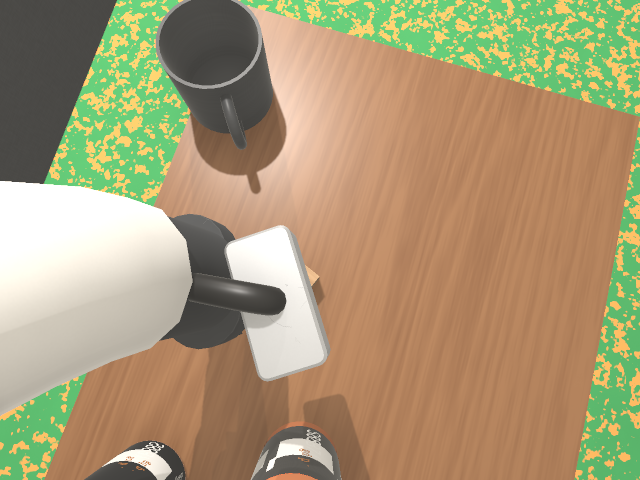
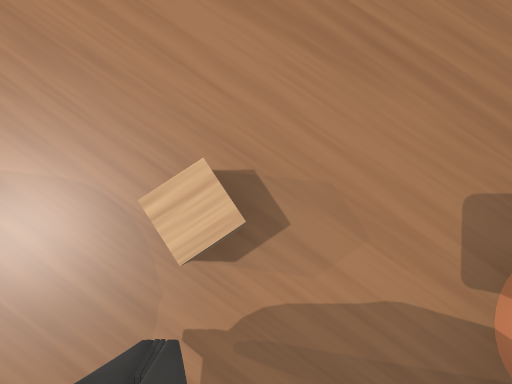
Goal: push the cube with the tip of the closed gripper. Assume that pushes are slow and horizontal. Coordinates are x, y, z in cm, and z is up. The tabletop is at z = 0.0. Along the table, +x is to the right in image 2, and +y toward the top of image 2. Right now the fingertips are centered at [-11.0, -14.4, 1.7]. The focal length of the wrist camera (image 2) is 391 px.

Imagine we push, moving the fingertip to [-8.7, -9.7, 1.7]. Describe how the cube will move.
It slides, and turns counterclockwise by about 25° (seen from above).

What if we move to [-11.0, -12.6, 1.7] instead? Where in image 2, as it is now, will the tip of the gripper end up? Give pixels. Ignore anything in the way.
[161, 295]
